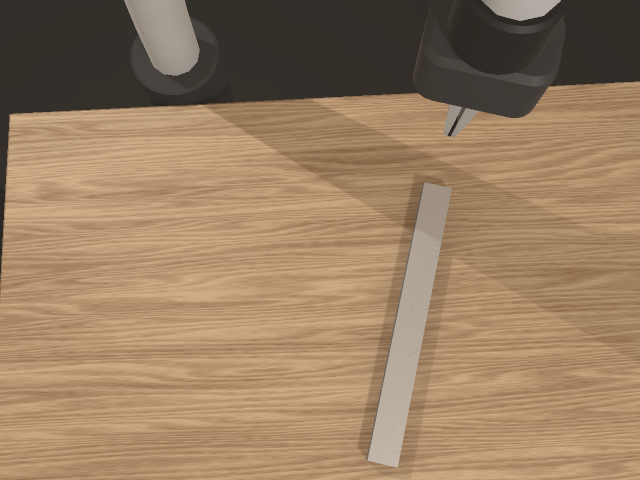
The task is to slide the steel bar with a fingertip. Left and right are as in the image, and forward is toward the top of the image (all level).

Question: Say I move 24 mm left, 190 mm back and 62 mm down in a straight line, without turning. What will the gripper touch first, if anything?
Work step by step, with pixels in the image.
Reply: Path of the gripper's tip: (449, 132) to (419, 359)
Height above the table: 91 mm to 29 mm
Nothing is in the way.
Answer: Nothing
